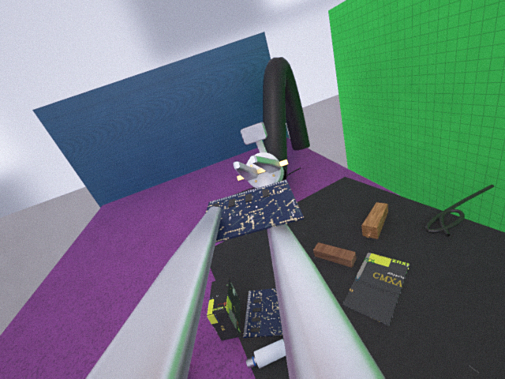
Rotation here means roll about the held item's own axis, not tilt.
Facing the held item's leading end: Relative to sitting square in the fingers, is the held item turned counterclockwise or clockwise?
Clockwise
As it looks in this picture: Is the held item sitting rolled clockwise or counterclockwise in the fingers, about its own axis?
Counterclockwise
